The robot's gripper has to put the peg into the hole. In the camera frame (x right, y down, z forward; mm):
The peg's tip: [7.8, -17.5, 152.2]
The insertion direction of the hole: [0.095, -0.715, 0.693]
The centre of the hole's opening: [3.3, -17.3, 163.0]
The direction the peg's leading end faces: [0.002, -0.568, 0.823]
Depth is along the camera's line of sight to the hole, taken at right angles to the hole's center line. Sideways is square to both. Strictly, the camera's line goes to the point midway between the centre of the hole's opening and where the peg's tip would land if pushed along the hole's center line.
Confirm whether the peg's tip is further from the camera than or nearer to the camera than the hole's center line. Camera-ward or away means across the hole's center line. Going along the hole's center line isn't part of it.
Nearer
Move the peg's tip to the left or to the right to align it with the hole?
Left
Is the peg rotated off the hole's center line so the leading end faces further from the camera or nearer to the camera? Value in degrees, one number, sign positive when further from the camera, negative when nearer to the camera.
12
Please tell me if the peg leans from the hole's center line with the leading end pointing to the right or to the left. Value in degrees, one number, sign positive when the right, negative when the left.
-5
